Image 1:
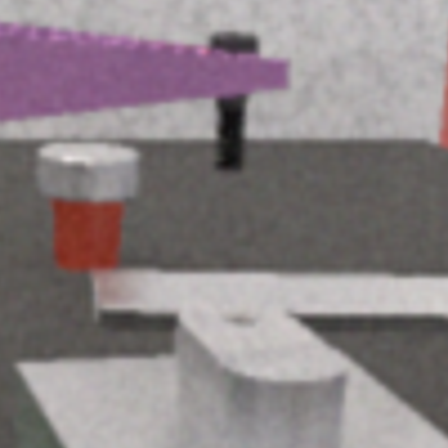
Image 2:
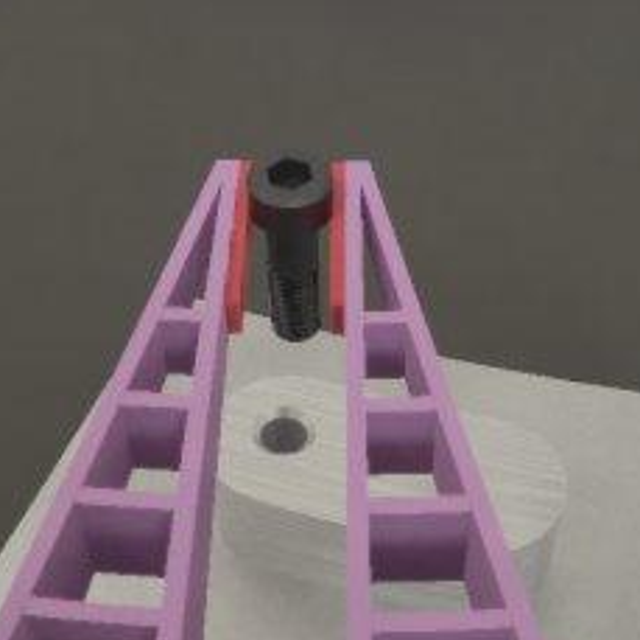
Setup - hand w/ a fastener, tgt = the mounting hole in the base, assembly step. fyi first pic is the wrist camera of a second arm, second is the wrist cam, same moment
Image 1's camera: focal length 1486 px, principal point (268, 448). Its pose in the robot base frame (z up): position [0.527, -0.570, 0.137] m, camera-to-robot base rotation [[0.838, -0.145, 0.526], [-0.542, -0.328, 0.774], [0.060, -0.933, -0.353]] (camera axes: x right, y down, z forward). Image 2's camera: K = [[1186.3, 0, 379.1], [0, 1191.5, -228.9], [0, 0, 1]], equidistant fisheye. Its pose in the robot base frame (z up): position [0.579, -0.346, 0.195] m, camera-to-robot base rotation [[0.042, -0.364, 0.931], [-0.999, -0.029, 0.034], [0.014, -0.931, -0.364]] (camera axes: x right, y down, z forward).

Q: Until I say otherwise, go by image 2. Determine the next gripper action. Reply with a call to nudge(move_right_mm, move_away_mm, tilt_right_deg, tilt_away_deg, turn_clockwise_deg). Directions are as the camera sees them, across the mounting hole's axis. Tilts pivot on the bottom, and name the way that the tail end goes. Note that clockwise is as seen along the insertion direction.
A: nudge(-2.4, 7.1, 0, 1, 0)
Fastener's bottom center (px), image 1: (229, 169)
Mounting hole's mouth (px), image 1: (241, 317)
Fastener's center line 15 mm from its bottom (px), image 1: (232, 88)
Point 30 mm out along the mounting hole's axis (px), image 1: (249, 167)
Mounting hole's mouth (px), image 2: (283, 430)
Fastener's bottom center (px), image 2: (296, 325)
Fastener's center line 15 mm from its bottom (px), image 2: (292, 237)
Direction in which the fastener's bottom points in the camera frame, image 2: [-0.01, 0.93, 0.38]
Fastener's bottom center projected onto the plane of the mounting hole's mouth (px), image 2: (303, 469)
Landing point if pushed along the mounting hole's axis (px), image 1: (221, 325)
